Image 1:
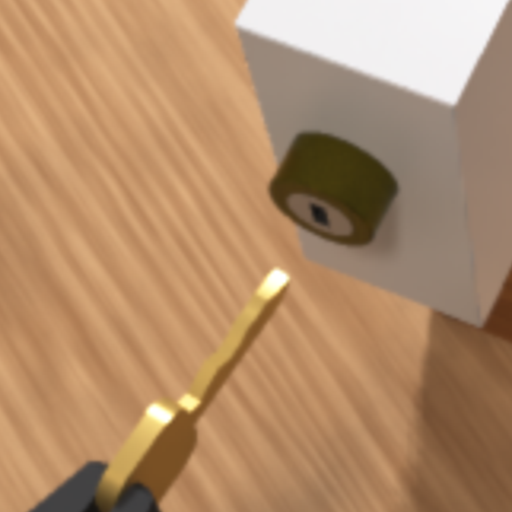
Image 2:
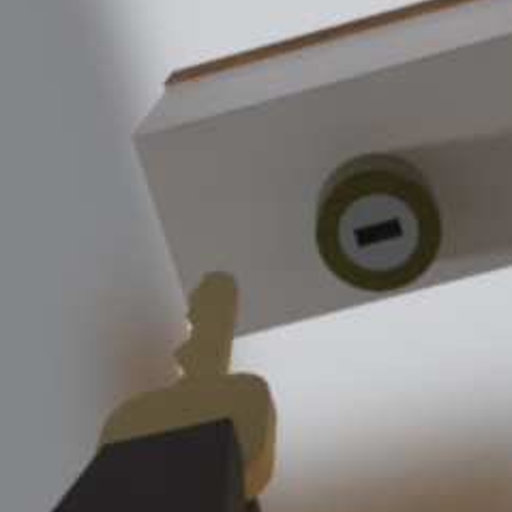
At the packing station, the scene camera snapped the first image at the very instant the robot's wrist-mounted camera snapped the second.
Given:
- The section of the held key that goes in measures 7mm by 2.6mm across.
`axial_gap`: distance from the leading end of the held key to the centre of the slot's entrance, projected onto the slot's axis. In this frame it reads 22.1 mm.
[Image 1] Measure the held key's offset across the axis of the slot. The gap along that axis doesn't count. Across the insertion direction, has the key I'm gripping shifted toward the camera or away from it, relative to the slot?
It has shifted toward the camera.
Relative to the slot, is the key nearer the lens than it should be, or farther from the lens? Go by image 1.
Nearer
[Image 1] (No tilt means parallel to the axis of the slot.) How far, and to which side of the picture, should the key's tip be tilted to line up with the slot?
7° to the left
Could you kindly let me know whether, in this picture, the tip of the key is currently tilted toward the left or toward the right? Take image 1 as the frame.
The tip is tilted toward the right.
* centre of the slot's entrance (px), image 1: [319, 214]
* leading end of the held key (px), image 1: [282, 276]
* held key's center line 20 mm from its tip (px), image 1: [214, 372]
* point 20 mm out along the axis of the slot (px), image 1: [270, 308]
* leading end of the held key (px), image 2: [215, 279]
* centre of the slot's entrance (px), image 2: [378, 232]
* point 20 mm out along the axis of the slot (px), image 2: [382, 277]
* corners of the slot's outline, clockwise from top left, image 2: [352, 229], [398, 217], [404, 235], [358, 247]
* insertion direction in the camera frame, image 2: [0.02, -0.20, 0.98]
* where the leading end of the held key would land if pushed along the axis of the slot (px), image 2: [230, 229]
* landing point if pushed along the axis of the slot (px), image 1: [340, 166]
